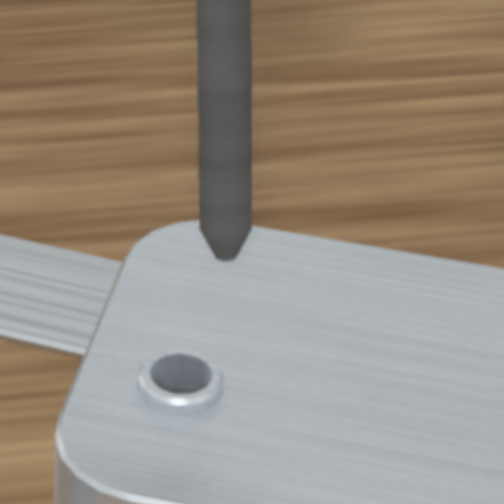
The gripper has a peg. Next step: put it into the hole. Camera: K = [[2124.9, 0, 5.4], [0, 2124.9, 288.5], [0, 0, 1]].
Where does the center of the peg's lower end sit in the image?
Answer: (226, 257)
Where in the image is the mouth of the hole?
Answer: (181, 373)
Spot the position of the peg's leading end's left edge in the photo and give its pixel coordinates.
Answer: (215, 257)
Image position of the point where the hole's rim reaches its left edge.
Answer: (149, 371)
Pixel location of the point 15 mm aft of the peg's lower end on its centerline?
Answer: (224, 120)
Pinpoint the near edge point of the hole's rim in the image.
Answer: (179, 394)
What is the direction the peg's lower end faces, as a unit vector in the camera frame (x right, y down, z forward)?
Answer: [0.05, 0.92, 0.38]
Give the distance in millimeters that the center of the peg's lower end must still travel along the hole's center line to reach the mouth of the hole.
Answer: 15.1 mm
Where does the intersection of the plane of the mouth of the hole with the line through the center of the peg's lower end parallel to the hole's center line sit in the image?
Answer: (217, 367)
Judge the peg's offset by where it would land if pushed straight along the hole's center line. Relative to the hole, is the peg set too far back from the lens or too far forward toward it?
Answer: Too far back from the lens, 1.5 mm.
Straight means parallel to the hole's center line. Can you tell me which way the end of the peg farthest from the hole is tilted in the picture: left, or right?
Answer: Left
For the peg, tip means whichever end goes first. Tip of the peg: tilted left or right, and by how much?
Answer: Right by 5°
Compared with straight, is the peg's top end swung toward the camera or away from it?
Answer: The top end is swung away from the camera.
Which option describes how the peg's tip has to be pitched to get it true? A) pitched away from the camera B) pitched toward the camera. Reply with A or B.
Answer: A
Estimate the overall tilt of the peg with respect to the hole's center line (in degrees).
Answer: 16
